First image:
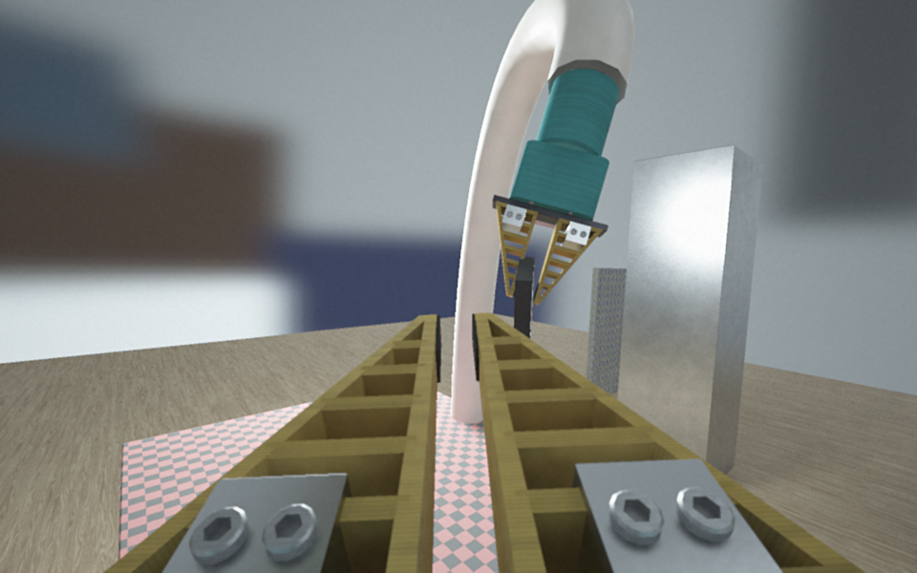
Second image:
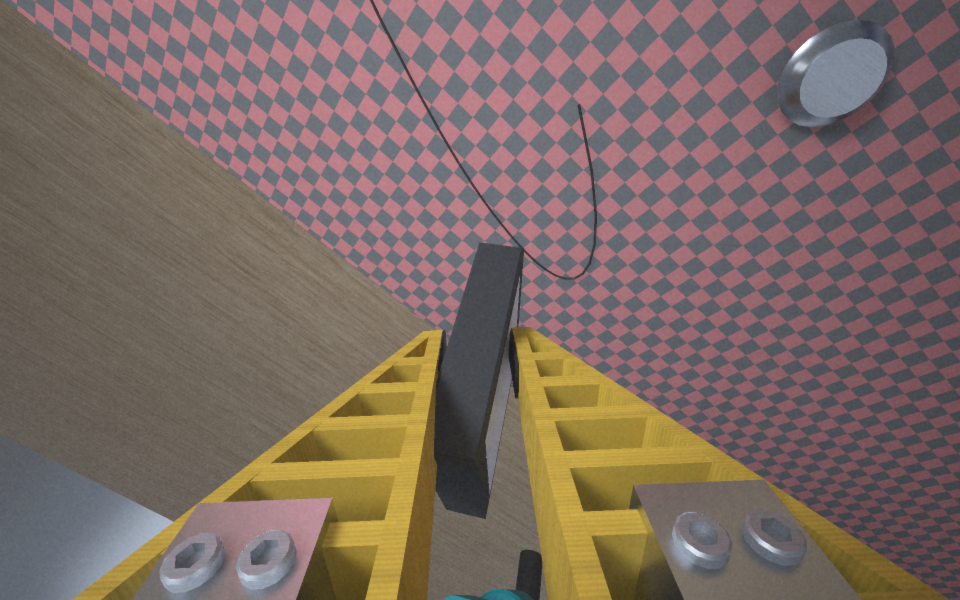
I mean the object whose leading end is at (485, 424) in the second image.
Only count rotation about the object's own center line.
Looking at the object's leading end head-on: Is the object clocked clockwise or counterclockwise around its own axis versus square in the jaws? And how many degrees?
14 degrees counterclockwise
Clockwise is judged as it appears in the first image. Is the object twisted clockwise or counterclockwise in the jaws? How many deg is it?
14 degrees counterclockwise
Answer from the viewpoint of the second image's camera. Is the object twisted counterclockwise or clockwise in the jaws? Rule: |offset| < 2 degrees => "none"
Clockwise
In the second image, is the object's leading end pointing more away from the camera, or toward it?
Away
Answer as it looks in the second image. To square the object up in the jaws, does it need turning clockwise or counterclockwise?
Counterclockwise
